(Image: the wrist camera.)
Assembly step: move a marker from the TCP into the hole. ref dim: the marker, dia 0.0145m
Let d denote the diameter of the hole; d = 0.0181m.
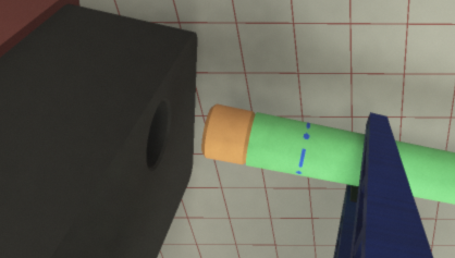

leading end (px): (207, 130)
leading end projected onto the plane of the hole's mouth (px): (160, 120)

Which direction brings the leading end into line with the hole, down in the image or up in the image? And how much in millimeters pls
down, 3.6 mm

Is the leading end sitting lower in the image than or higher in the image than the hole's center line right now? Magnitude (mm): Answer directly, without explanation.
higher, 3.6 mm
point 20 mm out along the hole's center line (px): (236, 149)
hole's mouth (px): (159, 134)

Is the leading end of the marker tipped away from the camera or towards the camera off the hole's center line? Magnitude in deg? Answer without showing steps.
0°
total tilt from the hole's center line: 0°
